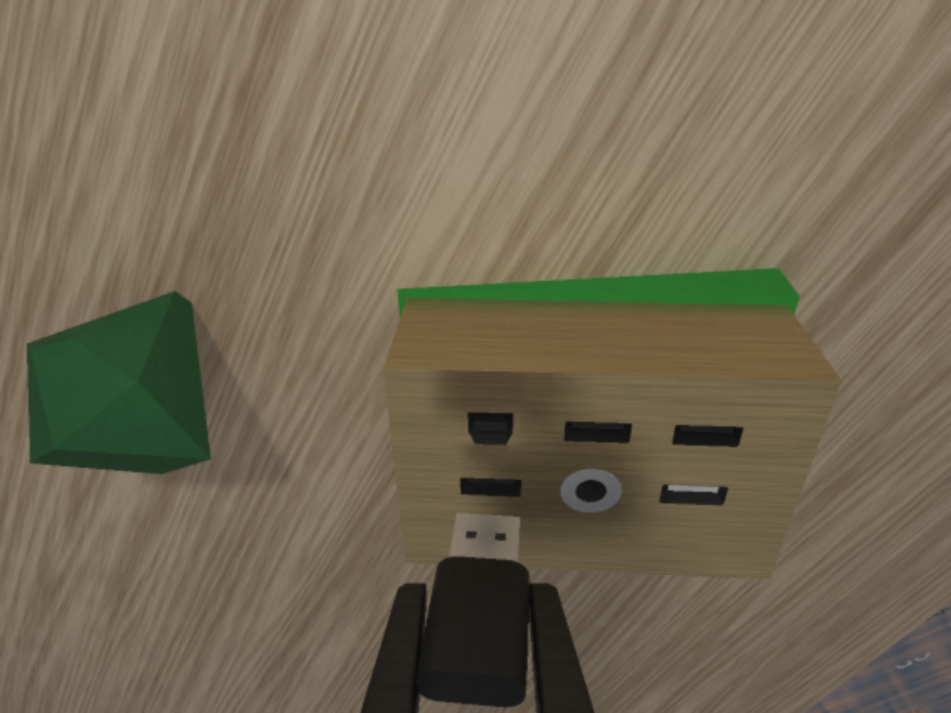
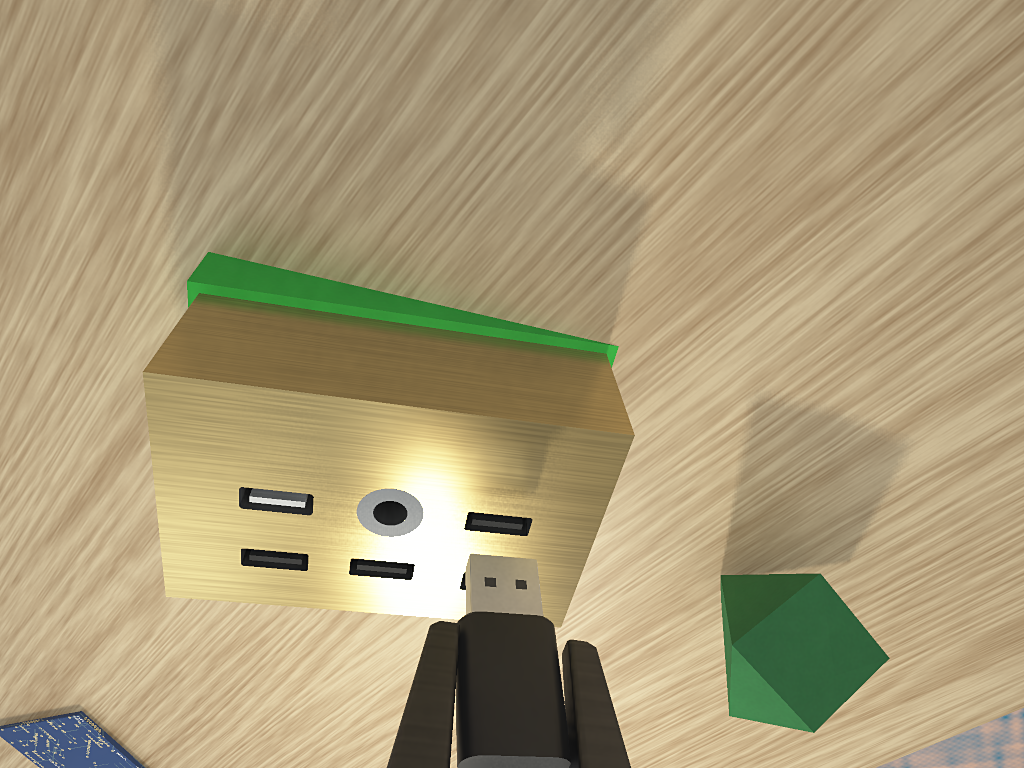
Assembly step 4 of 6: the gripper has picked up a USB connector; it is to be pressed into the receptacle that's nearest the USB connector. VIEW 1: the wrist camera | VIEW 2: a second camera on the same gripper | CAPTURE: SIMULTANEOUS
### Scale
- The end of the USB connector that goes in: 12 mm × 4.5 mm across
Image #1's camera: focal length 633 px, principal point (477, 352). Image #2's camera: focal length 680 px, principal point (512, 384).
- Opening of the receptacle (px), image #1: (490, 487)
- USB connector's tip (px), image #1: (487, 523)
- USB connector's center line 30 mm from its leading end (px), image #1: (473, 665)
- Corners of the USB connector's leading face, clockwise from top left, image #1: (456, 511), (520, 516), (519, 534), (456, 529)
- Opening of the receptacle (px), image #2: (498, 524)
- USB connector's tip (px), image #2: (501, 563)
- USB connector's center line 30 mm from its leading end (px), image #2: (512, 739)
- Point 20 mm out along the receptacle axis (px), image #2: (504, 613)
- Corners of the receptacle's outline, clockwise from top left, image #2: (468, 511), (533, 518), (527, 536), (463, 530)
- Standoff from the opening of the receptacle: 9 mm
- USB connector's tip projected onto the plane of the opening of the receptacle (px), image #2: (498, 524)
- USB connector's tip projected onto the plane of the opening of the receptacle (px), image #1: (490, 487)
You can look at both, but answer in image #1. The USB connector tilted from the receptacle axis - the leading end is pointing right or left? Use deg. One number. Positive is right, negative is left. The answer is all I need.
1
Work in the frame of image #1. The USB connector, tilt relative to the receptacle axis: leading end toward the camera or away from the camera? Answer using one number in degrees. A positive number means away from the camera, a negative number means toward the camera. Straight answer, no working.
5
